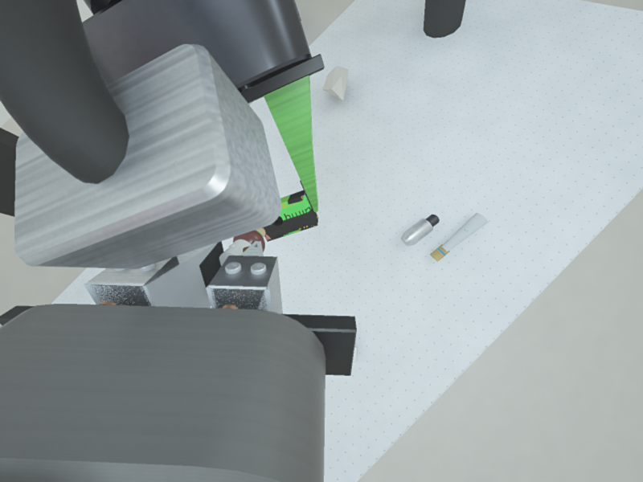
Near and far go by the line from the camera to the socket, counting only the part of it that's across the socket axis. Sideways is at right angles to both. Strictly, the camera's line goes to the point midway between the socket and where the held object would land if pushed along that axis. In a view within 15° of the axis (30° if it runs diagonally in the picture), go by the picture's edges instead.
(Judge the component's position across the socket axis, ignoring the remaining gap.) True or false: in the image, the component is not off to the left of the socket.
False

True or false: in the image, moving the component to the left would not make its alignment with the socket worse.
False

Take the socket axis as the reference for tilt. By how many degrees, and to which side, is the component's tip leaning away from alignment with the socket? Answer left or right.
8 degrees, right

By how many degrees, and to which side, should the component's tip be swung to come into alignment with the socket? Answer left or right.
8 degrees, left

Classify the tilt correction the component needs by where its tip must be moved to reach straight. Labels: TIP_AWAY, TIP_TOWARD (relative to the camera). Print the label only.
TIP_AWAY
